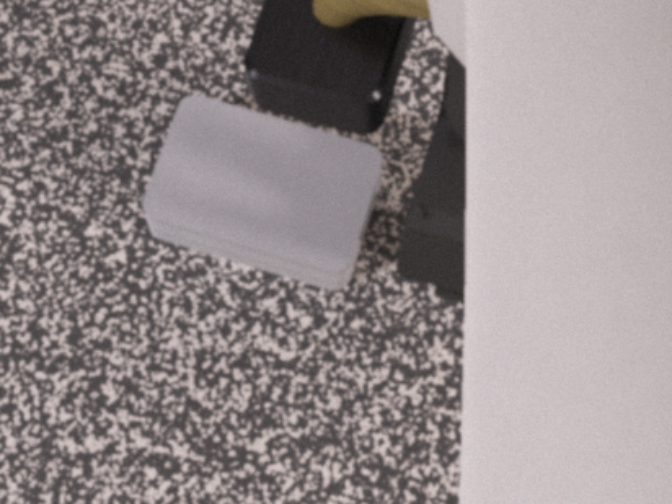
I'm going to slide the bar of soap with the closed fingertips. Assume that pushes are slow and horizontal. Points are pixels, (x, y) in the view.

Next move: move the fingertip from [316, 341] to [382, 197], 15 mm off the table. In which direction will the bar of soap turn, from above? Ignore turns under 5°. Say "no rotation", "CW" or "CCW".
CCW
